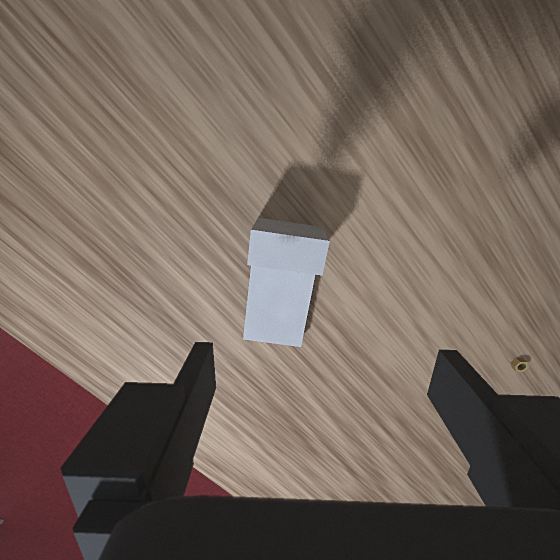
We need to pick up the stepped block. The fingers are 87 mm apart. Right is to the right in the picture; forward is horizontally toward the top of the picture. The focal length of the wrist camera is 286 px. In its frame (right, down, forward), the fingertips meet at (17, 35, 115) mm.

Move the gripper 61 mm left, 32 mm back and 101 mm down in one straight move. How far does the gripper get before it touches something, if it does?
About 104 mm
